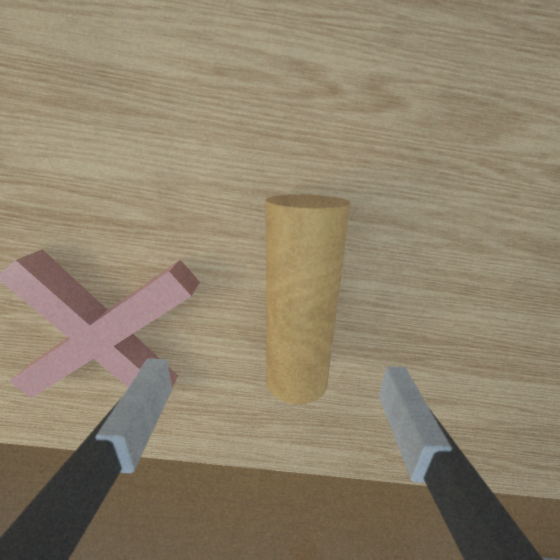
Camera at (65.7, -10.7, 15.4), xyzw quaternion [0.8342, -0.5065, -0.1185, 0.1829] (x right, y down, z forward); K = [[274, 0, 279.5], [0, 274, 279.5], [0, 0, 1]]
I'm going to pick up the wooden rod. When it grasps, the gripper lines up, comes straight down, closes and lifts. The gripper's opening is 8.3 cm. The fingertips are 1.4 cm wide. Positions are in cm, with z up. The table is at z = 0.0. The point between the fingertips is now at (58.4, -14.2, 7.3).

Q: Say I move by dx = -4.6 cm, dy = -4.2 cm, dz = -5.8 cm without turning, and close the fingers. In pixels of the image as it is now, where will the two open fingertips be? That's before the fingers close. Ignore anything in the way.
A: (240, 379) and (364, 383)

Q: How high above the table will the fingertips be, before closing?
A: 1.5 cm

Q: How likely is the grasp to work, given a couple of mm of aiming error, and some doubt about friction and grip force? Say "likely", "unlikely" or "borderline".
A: unlikely
